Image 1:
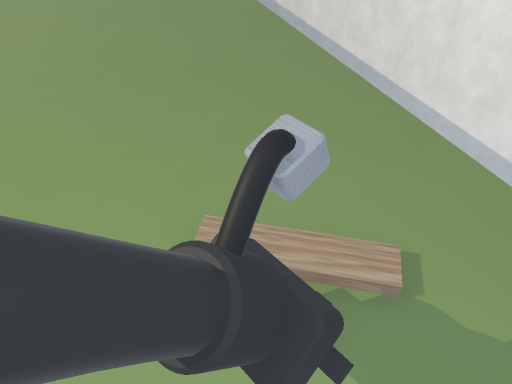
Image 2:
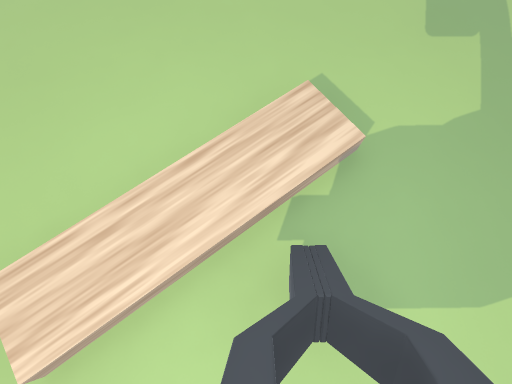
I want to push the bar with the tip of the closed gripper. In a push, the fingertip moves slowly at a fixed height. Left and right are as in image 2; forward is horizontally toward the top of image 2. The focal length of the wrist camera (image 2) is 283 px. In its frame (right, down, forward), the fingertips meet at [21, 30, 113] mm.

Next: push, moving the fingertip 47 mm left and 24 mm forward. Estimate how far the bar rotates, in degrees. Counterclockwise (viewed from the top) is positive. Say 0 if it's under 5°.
0

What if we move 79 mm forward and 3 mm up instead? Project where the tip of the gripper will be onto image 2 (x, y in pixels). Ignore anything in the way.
[297, 100]

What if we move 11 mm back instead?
[309, 296]

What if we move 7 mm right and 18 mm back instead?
[328, 313]

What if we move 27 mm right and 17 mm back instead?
[381, 312]
